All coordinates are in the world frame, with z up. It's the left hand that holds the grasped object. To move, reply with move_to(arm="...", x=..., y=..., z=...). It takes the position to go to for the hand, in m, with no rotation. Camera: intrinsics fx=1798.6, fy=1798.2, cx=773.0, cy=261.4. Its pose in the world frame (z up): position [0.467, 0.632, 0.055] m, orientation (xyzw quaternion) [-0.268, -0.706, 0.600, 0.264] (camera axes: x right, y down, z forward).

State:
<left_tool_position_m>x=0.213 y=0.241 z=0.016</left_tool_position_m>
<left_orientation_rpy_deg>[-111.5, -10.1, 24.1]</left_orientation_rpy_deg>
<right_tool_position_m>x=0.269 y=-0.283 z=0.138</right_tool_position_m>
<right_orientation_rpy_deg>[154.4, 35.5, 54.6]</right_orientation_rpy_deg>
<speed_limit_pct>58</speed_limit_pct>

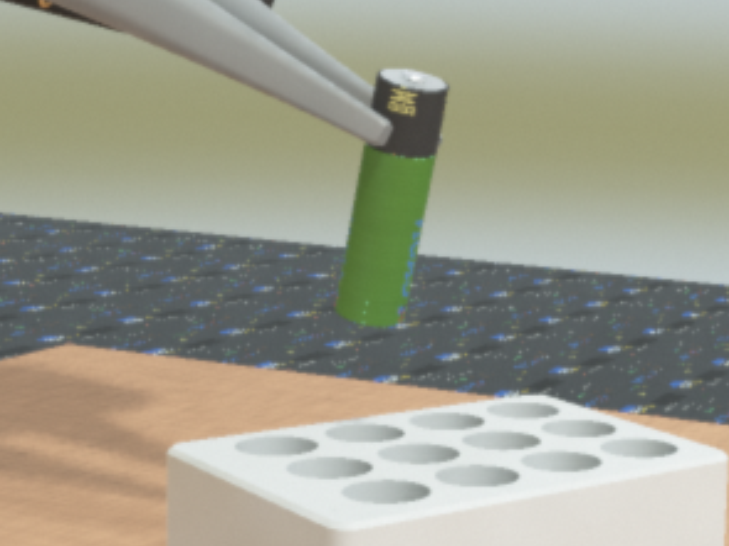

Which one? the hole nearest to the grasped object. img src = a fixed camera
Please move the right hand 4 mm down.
move_to(arm="right", x=0.269, y=-0.283, z=0.134)
